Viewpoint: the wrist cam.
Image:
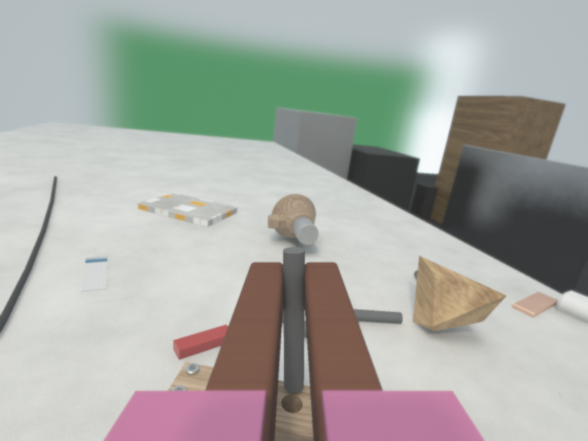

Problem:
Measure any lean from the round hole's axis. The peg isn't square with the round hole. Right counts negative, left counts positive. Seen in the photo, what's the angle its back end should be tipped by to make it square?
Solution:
-7°
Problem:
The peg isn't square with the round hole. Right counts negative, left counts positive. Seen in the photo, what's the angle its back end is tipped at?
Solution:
7°
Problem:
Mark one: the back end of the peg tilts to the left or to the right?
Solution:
left
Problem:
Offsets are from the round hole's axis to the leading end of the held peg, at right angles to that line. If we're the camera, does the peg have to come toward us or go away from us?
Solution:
toward us
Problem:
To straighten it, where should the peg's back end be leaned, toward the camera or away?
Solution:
It should be leaned toward the camera.
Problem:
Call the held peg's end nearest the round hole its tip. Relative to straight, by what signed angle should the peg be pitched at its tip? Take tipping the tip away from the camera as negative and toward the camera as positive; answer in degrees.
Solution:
-5°
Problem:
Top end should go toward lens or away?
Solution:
toward
